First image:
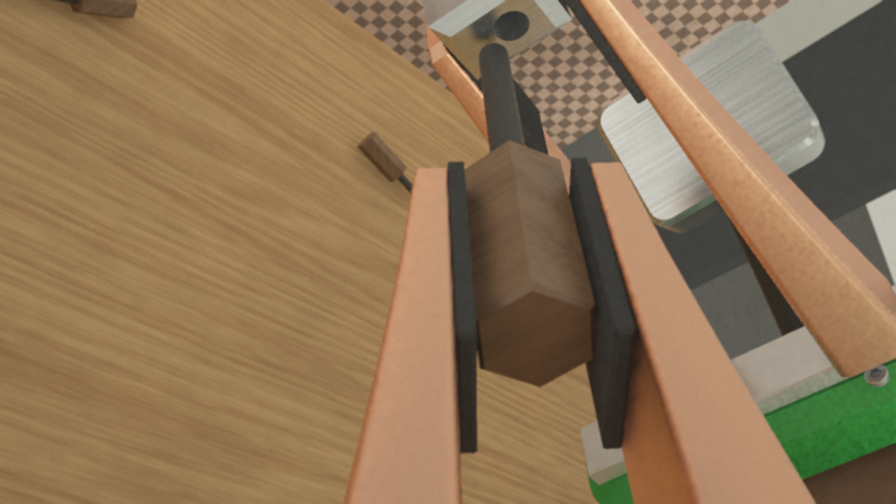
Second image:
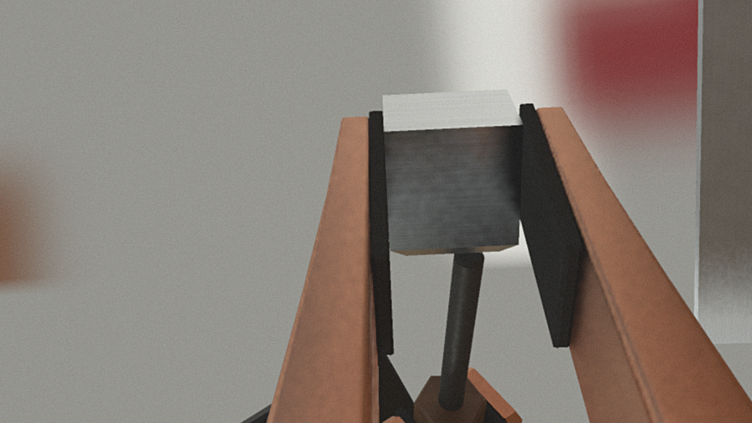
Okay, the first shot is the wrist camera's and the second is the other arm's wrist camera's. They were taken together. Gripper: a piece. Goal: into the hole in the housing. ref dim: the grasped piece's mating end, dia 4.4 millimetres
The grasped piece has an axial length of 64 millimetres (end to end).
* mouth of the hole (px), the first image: [511, 26]
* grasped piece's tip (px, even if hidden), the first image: [493, 55]
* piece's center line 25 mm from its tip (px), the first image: [505, 137]
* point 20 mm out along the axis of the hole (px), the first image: [540, 118]
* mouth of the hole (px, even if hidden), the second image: [439, 237]
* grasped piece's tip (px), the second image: [469, 254]
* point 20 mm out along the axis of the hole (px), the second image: [440, 352]
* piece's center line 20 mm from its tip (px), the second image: [458, 340]
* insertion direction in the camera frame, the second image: [-0.05, -0.89, -0.46]
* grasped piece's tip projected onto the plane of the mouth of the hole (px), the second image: [469, 238]
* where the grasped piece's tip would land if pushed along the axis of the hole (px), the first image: [490, 44]
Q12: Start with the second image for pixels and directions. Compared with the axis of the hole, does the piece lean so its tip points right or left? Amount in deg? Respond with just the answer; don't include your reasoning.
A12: 4° right
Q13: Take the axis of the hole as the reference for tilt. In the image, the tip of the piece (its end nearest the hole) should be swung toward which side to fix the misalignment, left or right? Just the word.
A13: left
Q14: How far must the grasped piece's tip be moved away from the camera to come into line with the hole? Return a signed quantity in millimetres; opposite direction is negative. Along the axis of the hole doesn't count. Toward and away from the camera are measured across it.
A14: 0.3
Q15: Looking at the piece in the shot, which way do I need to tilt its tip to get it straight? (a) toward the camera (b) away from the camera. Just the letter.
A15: b
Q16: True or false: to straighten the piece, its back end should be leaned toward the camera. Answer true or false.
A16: true
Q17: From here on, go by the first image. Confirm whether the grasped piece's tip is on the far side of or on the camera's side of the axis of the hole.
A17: far side
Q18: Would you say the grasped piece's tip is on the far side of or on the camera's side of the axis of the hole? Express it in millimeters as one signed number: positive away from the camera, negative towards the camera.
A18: 2.1
